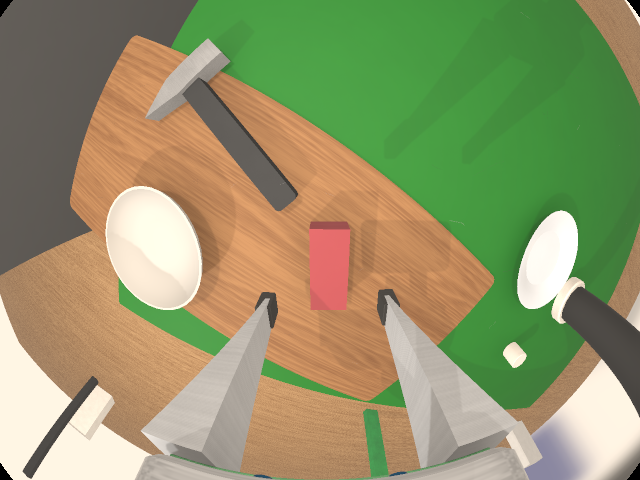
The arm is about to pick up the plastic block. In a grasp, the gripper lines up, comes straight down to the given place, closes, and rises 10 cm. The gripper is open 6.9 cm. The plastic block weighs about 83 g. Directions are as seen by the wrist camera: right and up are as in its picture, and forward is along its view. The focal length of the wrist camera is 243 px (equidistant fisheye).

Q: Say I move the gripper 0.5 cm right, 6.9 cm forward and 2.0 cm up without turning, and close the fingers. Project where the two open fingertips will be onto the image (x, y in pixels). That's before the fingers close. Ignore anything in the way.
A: [294, 264] and [366, 262]

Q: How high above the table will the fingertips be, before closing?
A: 2.5 cm

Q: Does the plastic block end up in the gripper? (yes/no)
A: yes

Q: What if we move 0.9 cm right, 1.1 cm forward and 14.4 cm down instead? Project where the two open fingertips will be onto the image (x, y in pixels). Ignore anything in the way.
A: [298, 439] and [371, 437]

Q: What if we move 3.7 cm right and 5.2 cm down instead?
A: [329, 368] and [418, 360]

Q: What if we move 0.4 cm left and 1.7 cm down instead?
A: [272, 325] and [370, 323]

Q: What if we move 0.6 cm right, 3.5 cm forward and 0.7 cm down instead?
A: [292, 300] and [374, 298]
